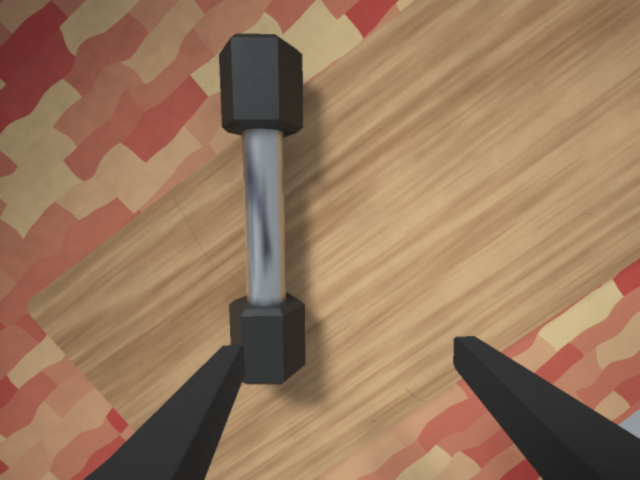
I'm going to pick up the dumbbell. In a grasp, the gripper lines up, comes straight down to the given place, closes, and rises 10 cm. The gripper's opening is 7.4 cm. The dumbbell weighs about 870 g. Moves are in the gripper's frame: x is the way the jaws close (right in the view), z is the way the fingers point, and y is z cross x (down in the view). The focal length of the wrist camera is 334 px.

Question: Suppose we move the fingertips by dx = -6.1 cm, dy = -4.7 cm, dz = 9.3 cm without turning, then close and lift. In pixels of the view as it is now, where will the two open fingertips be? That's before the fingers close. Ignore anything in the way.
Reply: (171, 215) and (292, 211)

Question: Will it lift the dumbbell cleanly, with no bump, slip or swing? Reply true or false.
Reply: true
